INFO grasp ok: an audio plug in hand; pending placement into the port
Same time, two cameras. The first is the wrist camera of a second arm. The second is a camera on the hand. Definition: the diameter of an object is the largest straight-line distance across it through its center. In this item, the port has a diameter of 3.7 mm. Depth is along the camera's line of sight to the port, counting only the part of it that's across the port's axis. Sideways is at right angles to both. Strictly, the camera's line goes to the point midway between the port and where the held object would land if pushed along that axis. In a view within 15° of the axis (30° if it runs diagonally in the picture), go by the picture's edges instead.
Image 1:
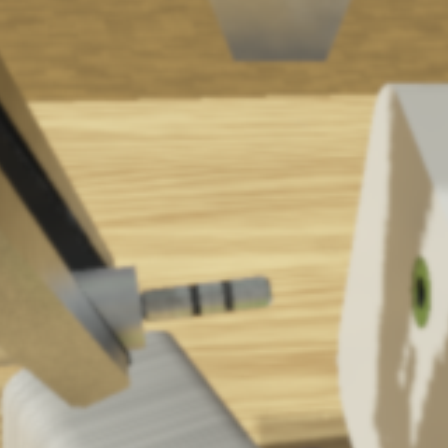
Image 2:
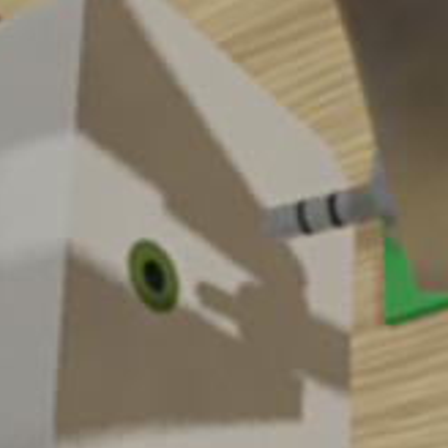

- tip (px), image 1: (270, 290)
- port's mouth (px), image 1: (421, 292)
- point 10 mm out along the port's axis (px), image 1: (332, 294)
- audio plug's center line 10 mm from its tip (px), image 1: (178, 302)
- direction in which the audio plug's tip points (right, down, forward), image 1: [0.99, -0.13, 0.10]
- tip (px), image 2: (268, 226)
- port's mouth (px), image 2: (154, 276)
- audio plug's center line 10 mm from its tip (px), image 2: (355, 206)
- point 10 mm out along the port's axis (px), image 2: (223, 253)
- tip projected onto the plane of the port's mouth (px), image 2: (146, 266)
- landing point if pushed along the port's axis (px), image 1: (423, 286)
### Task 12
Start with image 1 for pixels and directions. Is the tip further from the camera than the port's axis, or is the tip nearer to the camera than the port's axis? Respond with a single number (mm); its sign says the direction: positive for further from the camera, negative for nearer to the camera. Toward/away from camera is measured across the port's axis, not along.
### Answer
-1
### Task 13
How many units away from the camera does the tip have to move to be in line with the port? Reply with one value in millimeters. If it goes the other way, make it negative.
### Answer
1
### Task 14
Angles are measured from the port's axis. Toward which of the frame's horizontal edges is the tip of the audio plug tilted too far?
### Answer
Toward the top edge
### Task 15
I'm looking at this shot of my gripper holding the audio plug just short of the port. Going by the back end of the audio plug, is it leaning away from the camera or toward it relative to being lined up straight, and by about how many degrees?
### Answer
Away from the camera, 4°
